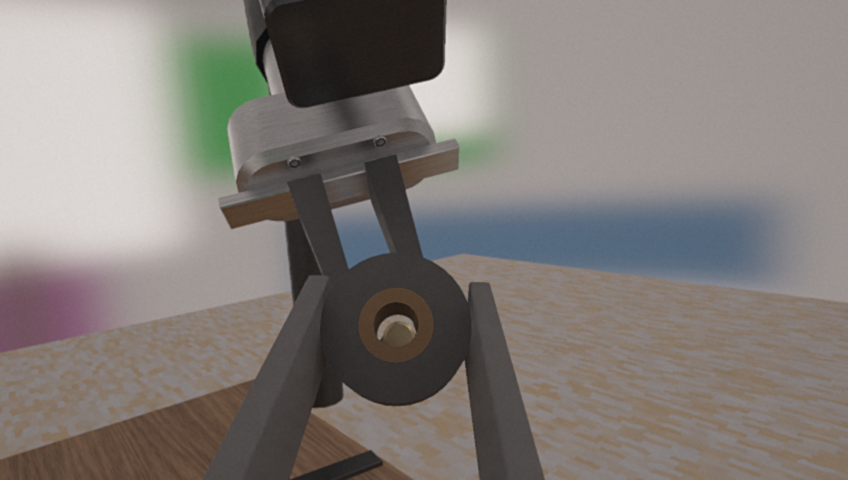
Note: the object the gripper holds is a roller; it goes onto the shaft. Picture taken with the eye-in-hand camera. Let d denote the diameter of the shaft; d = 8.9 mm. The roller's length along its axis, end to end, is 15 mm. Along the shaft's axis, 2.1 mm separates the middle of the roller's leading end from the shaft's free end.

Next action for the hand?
It's lined up and straight, so slide it straight on.
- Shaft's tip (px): [398, 336]
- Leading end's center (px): [397, 335]
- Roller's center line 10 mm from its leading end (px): [396, 327]
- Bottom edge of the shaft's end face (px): [398, 349]
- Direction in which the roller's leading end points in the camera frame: [-0.02, 0.35, 0.94]
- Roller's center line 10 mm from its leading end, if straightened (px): [397, 329]
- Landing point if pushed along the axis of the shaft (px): [397, 336]
